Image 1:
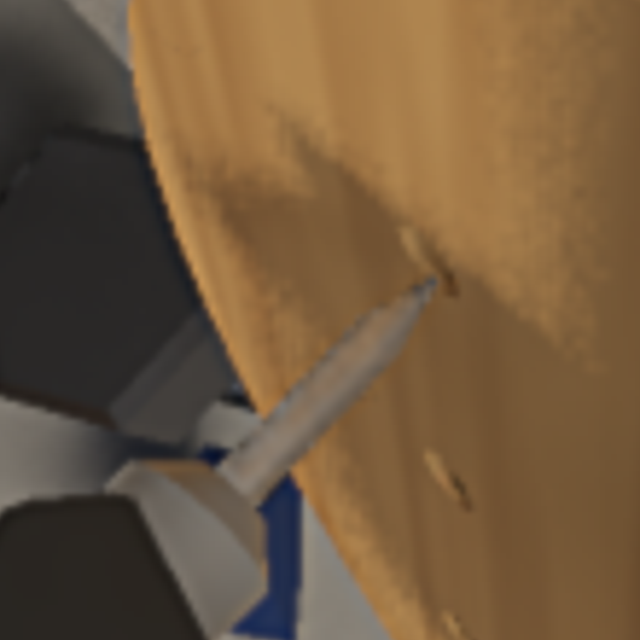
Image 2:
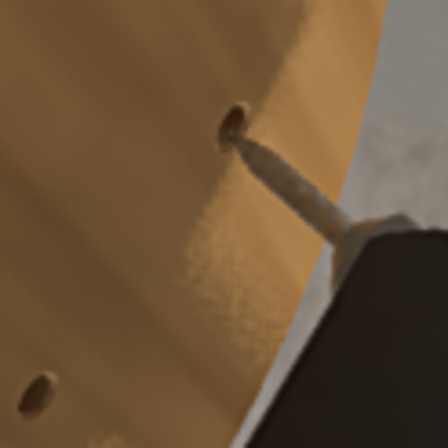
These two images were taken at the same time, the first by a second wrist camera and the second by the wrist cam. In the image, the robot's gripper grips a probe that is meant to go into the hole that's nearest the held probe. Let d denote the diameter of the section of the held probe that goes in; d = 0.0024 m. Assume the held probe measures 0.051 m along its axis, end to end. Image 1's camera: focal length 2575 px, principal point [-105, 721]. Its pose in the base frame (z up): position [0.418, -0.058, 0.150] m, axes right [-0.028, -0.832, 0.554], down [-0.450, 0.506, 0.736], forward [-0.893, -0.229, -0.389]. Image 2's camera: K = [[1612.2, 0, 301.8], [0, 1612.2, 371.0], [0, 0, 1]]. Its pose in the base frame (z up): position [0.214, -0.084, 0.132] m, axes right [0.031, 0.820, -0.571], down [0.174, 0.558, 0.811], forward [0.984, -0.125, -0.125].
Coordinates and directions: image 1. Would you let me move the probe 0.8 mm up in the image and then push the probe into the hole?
No. Swing the probe's rear end 9 degrees up in the image and 5 degrees away from the camera, pivoting on its leading end. Then make that move, and push it straight in.
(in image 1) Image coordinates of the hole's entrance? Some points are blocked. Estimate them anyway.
[428, 259]
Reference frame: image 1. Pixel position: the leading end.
[435, 277]
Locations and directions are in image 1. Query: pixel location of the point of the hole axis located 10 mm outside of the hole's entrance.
[243, 399]
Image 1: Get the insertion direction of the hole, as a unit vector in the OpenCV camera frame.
[0.80, -0.60, 0.00]
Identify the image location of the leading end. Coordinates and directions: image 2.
[229, 132]
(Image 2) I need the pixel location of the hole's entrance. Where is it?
[234, 127]
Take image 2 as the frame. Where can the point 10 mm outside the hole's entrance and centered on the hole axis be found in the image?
[342, 189]
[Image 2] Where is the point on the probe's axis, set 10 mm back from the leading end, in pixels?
[321, 215]
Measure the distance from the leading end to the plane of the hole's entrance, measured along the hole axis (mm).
0.2 mm
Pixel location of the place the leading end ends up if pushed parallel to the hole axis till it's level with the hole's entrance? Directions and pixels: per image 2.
[227, 131]
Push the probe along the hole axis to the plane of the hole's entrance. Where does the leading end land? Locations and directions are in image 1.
[438, 275]
